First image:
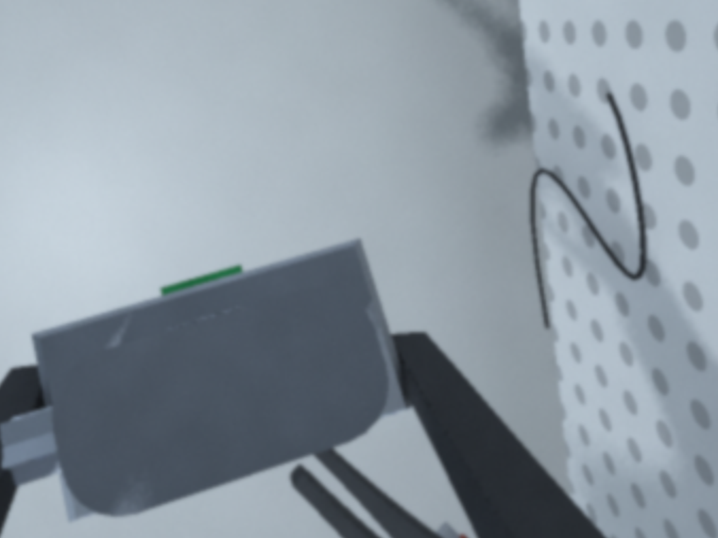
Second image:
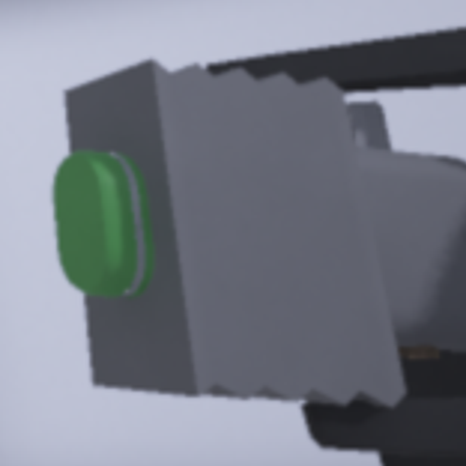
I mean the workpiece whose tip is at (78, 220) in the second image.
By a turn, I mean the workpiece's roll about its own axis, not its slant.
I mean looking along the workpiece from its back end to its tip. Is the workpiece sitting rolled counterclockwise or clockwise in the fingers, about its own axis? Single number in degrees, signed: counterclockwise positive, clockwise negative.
+12
